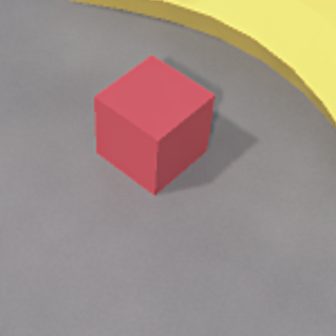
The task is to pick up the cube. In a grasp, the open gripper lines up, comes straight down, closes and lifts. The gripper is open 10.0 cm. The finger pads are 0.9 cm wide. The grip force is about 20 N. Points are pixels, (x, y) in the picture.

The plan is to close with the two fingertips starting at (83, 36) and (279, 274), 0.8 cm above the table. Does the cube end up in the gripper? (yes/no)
yes
